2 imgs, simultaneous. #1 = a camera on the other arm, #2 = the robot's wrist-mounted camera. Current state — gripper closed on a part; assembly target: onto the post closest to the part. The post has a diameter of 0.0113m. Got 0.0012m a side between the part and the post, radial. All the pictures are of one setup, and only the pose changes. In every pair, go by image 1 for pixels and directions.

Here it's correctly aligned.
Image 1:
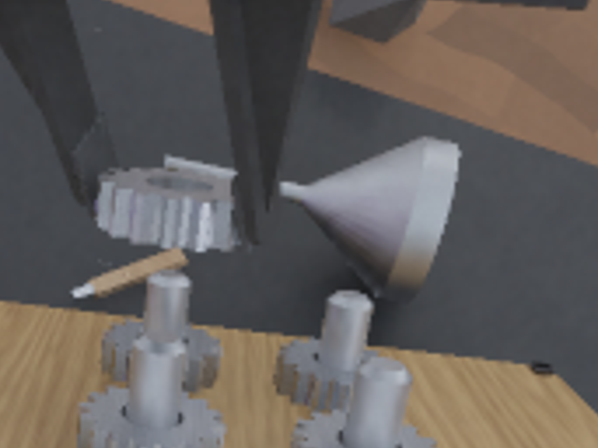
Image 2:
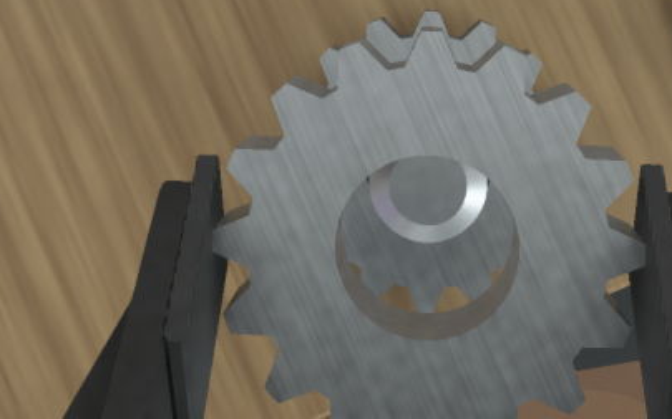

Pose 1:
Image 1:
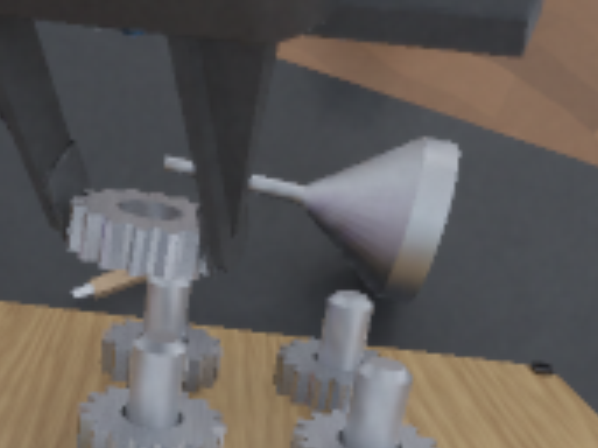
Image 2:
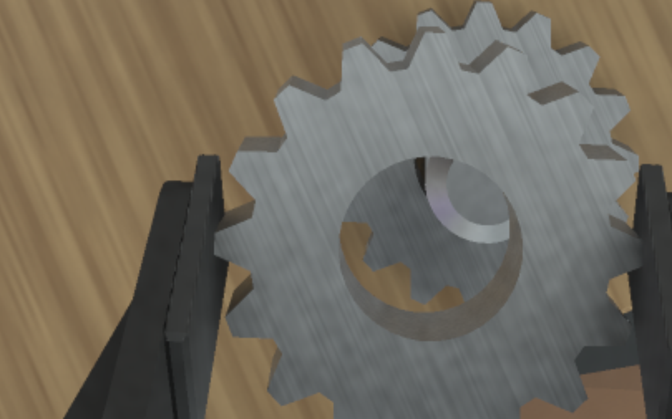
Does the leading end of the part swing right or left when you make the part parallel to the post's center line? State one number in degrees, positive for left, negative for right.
-3

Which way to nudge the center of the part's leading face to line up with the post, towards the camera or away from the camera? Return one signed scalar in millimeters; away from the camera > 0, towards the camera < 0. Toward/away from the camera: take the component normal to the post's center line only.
-1.6

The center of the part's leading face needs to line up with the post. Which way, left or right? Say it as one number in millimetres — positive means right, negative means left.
5.5

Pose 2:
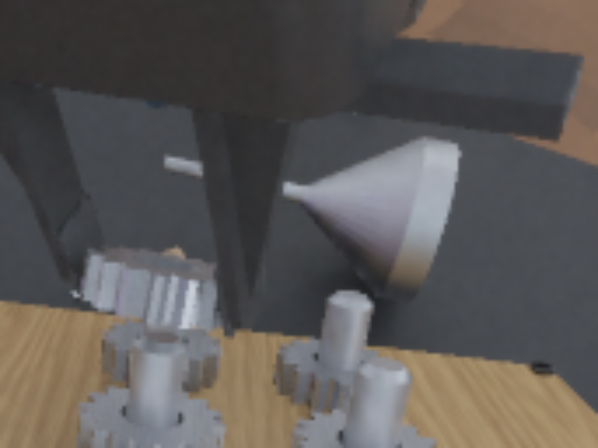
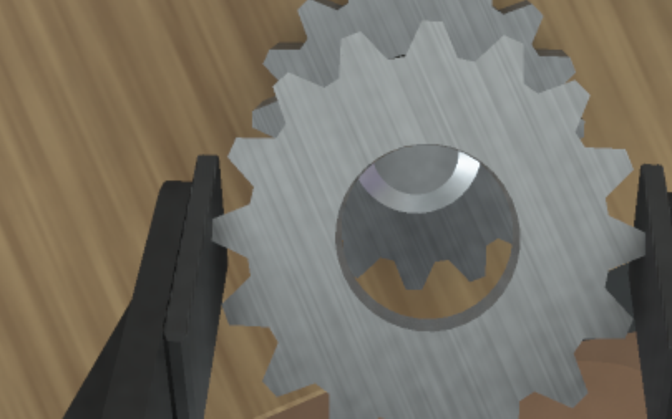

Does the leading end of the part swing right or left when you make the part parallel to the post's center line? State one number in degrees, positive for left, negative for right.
-4

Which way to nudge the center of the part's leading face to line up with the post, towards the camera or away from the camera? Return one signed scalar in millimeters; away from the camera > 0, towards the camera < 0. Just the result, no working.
5.2

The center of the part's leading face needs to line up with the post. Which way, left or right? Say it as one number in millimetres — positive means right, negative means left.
1.3

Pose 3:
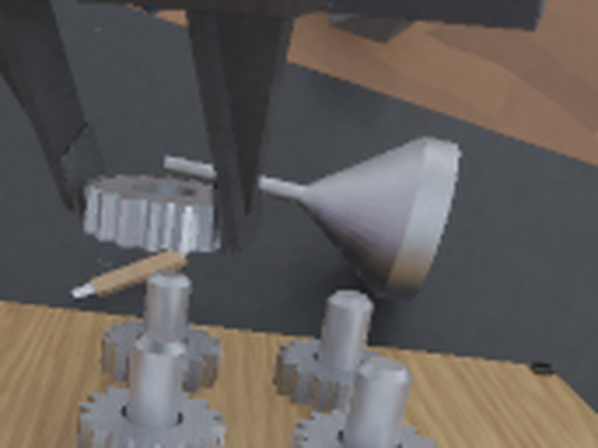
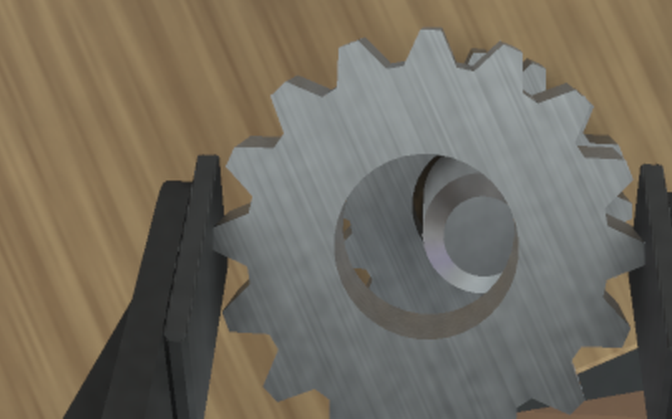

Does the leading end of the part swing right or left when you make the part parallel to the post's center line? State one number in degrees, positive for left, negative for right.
0

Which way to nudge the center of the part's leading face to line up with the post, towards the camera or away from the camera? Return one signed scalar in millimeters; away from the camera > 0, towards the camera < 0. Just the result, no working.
-5.9

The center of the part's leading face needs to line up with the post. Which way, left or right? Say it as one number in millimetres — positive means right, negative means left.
2.8

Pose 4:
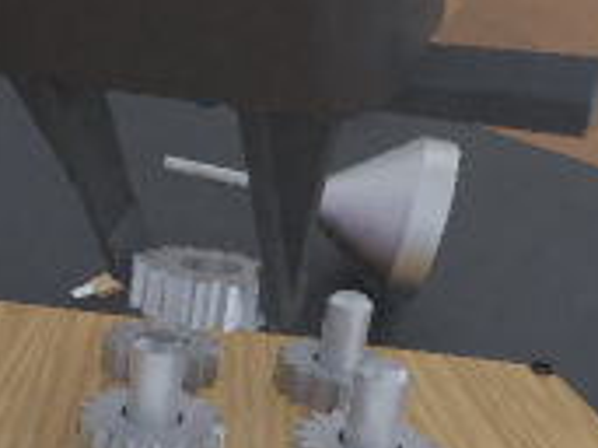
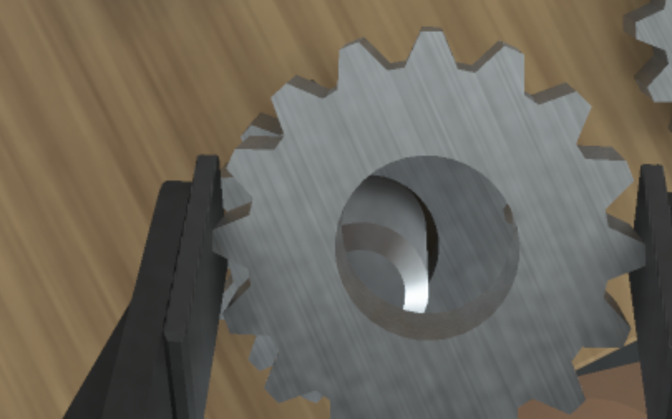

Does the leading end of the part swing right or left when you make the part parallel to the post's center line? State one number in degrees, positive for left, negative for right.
0

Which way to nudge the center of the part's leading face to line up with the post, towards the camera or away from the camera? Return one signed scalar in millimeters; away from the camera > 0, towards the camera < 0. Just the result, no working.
-3.8

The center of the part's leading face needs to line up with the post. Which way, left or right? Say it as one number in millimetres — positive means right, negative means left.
-8.0

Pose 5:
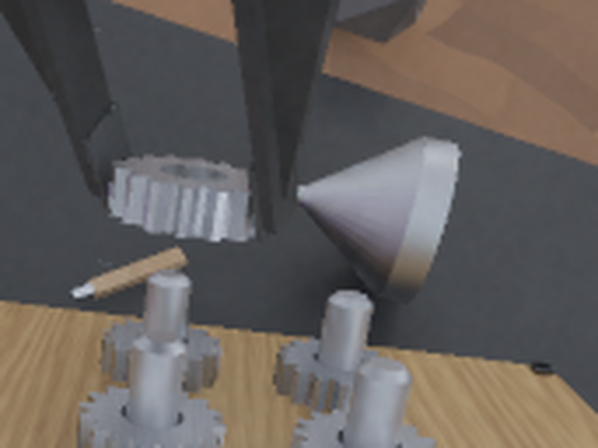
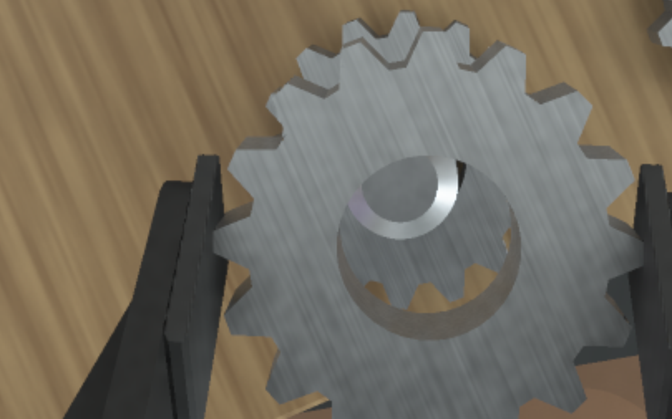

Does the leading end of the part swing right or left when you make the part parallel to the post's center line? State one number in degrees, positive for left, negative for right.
-2

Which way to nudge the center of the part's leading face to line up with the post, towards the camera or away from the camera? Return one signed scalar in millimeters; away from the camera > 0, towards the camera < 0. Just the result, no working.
0.9

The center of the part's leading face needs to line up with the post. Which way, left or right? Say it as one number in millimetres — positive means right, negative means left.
-2.4
